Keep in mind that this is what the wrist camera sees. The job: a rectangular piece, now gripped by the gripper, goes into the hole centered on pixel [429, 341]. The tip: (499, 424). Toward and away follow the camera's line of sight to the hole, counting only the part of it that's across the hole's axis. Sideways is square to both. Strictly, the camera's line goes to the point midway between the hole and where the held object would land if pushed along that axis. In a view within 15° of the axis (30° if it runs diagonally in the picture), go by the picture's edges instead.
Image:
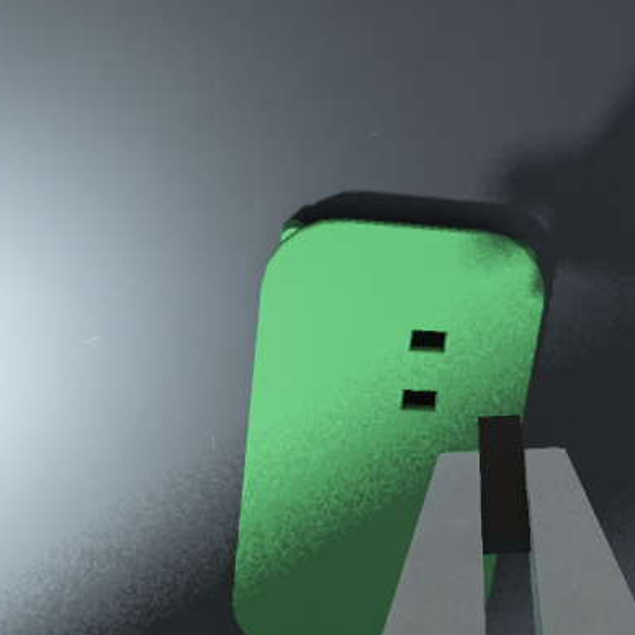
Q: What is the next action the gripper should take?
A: Swing the rectangular piece's back end 17 degrees right and 12 degrees closer to the camera, pivoting on its tip. Twist it 13 degrees clockwise, as seen from its back end. Move the rectangular piece 5.3 mm left and 3.1 mm closer to the camera. Then push it straight in.
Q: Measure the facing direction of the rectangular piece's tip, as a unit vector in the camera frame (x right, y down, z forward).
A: [-0.02, -0.58, 0.81]
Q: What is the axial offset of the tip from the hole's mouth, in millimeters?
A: 36.1
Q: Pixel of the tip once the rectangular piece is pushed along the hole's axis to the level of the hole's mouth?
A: (457, 342)
